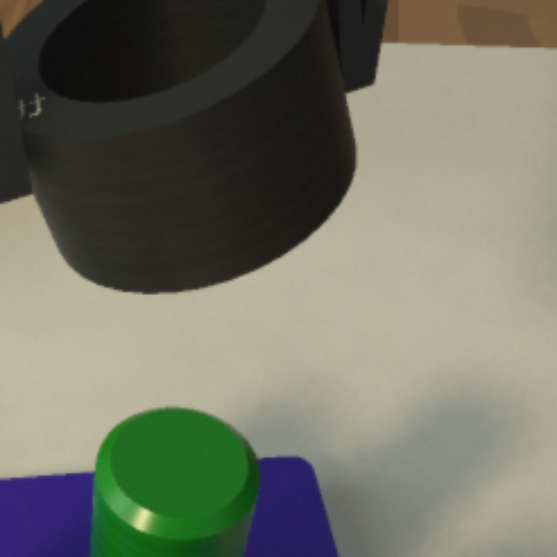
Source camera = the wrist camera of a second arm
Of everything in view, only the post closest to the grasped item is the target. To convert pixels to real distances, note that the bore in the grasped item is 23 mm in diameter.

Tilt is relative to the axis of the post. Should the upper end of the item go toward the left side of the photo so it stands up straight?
No
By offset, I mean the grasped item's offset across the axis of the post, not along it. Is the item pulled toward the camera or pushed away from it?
pushed
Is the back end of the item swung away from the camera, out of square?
Yes
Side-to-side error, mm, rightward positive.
-1.9 mm
